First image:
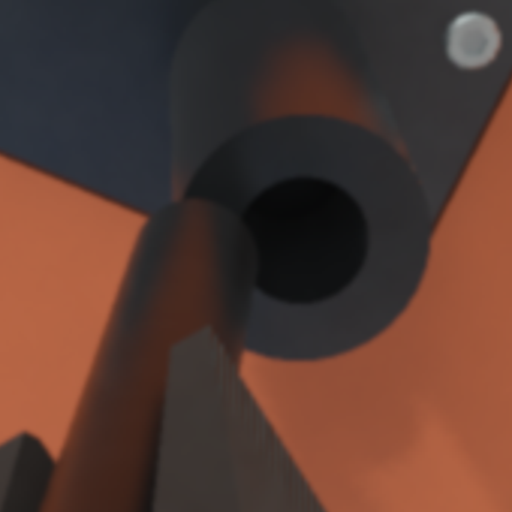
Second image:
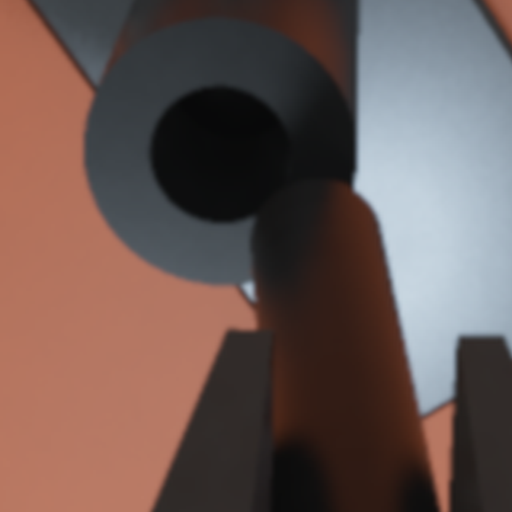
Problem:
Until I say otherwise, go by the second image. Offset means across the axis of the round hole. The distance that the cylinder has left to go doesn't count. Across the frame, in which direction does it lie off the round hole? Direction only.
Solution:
right

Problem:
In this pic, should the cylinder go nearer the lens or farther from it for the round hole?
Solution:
Nearer

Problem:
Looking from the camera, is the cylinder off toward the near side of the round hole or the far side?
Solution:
Far side

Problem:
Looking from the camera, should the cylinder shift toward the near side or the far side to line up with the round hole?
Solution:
Near side

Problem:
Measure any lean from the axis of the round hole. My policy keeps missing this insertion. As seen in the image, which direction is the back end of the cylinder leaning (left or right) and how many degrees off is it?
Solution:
Right, 5 degrees

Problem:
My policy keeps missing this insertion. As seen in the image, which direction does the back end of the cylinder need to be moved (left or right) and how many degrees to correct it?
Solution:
Left, 5 degrees

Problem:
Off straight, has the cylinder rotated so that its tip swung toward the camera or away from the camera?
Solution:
Toward the camera

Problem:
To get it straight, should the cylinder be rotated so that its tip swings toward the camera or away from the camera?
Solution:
Away from the camera
